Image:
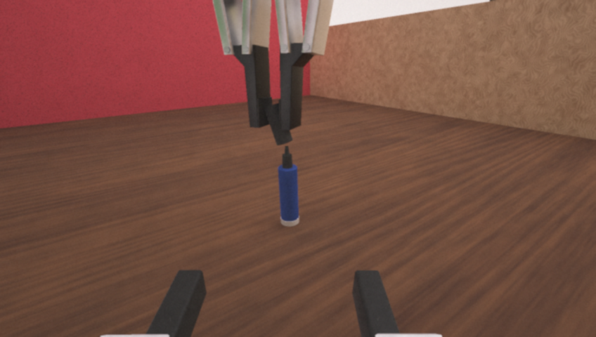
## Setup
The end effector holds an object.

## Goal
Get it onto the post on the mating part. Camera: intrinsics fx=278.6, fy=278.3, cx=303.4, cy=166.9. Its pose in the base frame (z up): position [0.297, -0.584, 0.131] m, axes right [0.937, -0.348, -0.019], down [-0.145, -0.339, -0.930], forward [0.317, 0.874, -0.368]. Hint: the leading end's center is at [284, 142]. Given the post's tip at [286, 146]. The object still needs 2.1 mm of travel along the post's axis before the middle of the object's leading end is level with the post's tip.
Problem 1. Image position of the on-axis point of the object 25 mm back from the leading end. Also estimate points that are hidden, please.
[274, 111]
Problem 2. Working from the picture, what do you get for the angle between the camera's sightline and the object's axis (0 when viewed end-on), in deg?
82 degrees
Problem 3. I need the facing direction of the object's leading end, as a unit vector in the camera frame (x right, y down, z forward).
[0.30, 0.92, 0.24]
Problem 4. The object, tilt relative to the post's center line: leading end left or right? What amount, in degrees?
Right, 16 degrees
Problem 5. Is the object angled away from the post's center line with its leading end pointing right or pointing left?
Right
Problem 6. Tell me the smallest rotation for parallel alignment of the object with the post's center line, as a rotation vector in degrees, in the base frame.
[12, 13, 0]
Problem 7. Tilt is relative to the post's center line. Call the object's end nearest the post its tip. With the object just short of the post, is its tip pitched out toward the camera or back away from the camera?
Out toward the camera
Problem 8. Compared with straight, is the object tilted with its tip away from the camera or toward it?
It's tilted with its tip toward the camera.
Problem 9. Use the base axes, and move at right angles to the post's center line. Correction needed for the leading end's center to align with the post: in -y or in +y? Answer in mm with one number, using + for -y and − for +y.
3.7
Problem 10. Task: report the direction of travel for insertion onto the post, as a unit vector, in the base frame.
[0.00, 0.00, -1.00]
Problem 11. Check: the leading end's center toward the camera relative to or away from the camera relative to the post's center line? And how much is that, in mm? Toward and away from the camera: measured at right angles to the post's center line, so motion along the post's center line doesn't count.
Hard to tell from this view: somewhere between 1.0 mm toward and 10.0 mm away. I'd look again from closer, or from another side.
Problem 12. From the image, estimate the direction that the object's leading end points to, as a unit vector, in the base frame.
[0.22, -0.21, -0.95]
